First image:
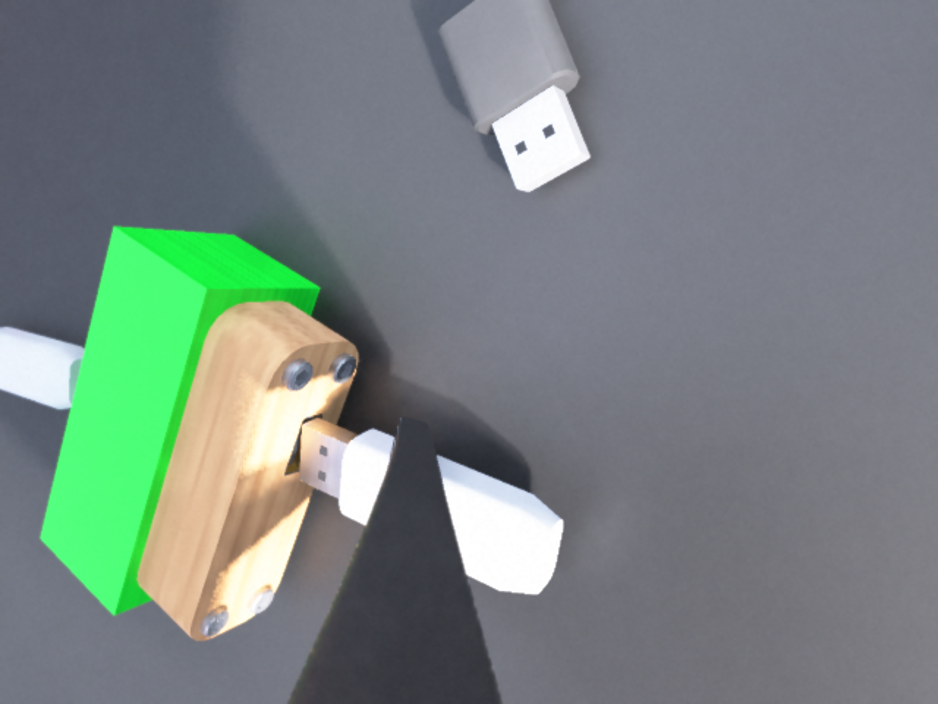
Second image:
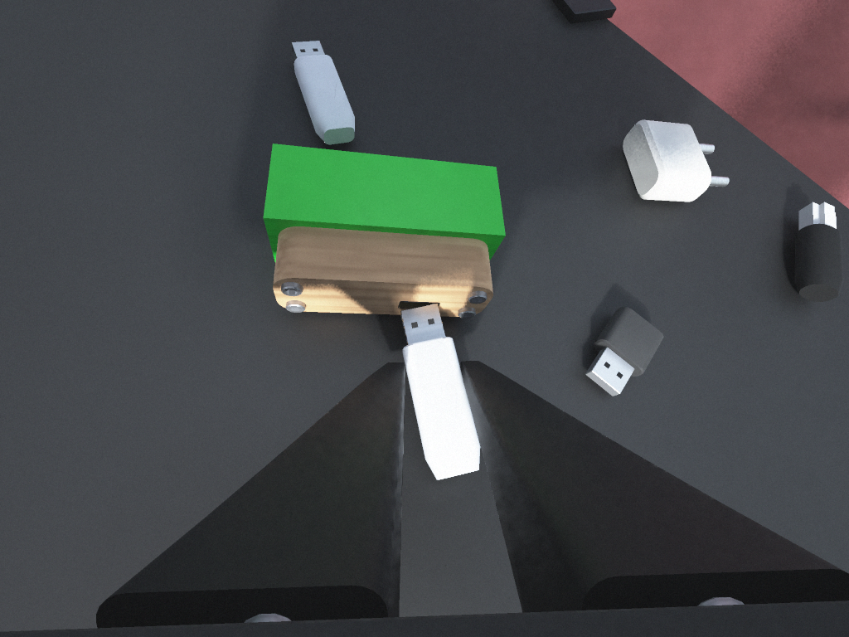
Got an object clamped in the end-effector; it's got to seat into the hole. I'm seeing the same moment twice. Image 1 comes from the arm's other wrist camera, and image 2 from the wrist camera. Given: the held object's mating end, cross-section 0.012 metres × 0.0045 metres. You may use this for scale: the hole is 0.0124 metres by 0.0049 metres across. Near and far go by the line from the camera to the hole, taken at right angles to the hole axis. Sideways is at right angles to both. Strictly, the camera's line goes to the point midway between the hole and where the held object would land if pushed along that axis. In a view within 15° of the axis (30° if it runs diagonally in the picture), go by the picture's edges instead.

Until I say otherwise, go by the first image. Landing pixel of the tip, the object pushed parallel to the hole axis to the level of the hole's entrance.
(303, 445)
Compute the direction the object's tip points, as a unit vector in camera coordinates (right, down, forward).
[-0.85, -0.28, 0.44]
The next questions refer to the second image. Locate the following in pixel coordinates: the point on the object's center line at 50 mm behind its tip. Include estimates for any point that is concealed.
(456, 470)
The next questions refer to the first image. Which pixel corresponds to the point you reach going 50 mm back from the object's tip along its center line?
(543, 554)
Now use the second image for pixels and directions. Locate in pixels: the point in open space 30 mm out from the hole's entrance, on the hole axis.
(422, 397)
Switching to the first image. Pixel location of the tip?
(307, 448)
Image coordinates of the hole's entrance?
(303, 444)
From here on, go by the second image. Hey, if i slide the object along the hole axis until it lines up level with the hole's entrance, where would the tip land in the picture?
(418, 305)
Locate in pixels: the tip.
(418, 309)
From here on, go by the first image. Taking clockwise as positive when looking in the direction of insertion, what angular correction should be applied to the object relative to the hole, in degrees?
9°
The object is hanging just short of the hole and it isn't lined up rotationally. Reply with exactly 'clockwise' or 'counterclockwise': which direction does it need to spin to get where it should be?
clockwise
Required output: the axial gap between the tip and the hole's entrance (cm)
0.13 cm
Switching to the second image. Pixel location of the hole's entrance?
(419, 305)
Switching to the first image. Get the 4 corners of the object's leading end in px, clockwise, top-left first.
(301, 424), (317, 416), (314, 471), (298, 480)
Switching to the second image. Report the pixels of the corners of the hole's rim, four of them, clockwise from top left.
(400, 301), (439, 302), (436, 309), (398, 307)
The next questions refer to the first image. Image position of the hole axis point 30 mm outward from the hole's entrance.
(421, 533)
